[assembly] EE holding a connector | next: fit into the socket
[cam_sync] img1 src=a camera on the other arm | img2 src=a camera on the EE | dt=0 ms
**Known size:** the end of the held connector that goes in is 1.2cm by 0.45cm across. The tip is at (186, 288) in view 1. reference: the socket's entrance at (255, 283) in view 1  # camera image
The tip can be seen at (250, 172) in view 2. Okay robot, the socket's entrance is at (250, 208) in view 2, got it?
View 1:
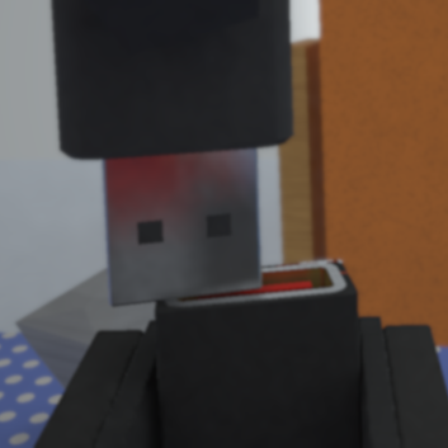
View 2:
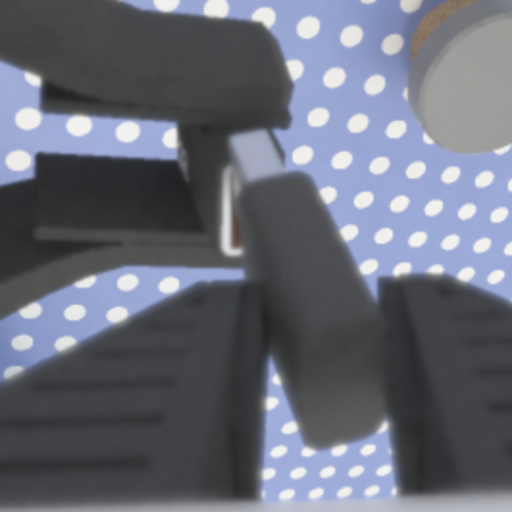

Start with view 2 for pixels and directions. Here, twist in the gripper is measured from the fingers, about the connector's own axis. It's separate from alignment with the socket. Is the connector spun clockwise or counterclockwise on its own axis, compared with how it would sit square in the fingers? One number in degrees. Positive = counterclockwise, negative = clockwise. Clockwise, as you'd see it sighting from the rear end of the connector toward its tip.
-0.5
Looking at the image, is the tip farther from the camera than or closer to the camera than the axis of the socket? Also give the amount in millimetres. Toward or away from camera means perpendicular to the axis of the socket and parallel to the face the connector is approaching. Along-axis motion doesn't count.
Closer, 5.4 mm
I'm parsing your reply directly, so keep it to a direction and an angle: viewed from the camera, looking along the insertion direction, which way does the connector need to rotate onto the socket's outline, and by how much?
clockwise 5.1°
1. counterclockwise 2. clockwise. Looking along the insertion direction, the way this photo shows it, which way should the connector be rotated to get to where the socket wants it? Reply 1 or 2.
2
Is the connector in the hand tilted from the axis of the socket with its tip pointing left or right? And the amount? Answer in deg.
Right, 1.3°
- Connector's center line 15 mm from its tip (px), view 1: (178, 107)
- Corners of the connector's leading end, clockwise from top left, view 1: (111, 287), (254, 270), (263, 289), (108, 308)
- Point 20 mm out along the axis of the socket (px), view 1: (245, 44)
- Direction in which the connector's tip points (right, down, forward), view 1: [0.02, 1.00, 0.09]
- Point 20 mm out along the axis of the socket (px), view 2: (300, 317)
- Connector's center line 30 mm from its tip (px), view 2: (327, 349)
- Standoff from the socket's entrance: 0.2 mm
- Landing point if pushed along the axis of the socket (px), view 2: (249, 171)
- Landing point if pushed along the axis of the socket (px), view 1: (186, 291)
